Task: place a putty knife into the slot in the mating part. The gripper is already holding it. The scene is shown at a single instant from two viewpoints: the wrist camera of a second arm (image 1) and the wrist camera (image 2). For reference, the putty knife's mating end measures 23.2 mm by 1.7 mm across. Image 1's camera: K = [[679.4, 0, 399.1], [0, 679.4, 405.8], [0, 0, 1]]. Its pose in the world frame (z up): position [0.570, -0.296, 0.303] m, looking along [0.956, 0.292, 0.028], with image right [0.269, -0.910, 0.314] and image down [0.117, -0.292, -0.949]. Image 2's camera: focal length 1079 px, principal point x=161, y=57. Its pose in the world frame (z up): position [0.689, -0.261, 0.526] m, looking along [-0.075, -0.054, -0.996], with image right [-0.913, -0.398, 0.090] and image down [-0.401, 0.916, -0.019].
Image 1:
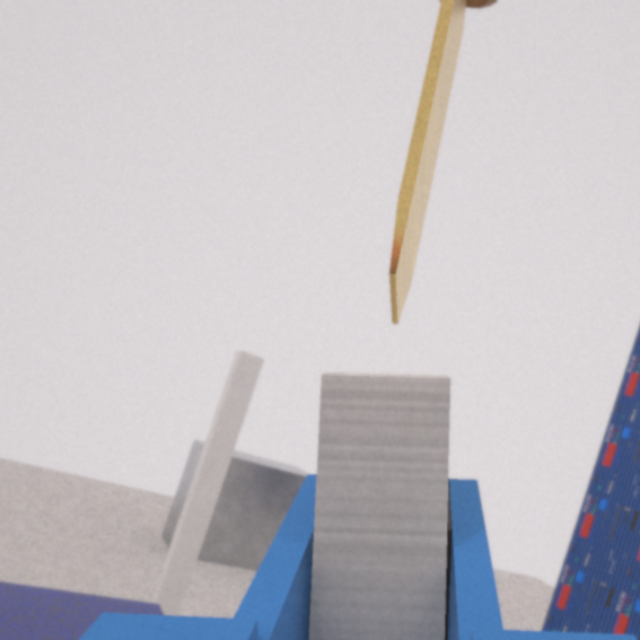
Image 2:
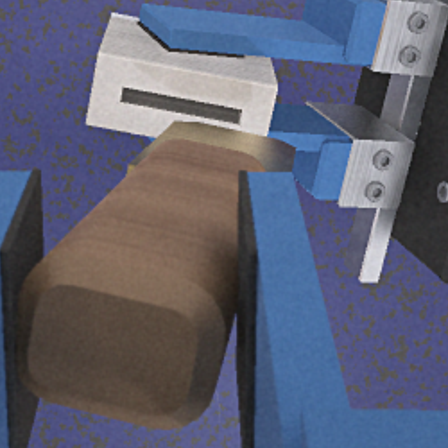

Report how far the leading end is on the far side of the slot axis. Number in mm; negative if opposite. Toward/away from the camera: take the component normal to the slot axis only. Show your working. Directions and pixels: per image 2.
Image 2: leading end at x=237, y=132, slot at x=181, y=106
Image 1: leading end at x=393, y=301, slot at x=393, y=393
Let g be the gap along the axis, d the offset away from image 2's camera, and s the offset to the right in image 2
s ≈ 11.0 mm
In image 2 it looks 4.6 mm out along the axis: 0.29 g + 0.95 d - 0.08 s = 4.6
In image 1 it looks 12.2 mm out along the axis: 0.99 g + 0.02 d + 0.13 s = 12.2
Solving: g = 10.8 mm, d = 2.5 mm
Answer: +2.5
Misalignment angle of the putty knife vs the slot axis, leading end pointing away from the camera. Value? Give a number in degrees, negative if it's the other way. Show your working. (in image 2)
Leading end at x=237, y=132
50 mm back along its center line: x=210, y=179
If it were straight, that would be at x=250, y=239
The difference has a component of 57.6 px towards the camera
At about 6.28 px/mm, that's 57.6 / 6.28 = 9.2 mm
Its rear end leans asin(9.2 / 50) = 11° that way, so its leading end points away from the camera
Answer: +11
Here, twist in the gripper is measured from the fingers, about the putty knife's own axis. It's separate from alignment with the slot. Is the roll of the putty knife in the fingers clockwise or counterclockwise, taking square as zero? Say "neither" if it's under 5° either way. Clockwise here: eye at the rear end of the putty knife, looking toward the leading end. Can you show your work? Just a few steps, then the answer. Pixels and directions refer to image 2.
Across its leading end, its midline runs from x=197, y=123 to x=278, y=141
Square in the fingers, that would run from x=196, y=131 to x=278, y=133
So it's rolled about 11° clockwise
Answer: clockwise
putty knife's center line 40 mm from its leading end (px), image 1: x=446, y=53
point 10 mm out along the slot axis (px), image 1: x=395, y=326
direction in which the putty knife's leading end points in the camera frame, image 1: [-0.19, 0.95, -0.25]
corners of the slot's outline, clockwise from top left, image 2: x=122, y=87, x=242, y=110, x=239, y=125, x=119, y=102
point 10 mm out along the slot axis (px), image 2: x=180, y=121
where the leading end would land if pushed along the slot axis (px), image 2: x=235, y=115
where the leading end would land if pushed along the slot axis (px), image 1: x=390, y=382
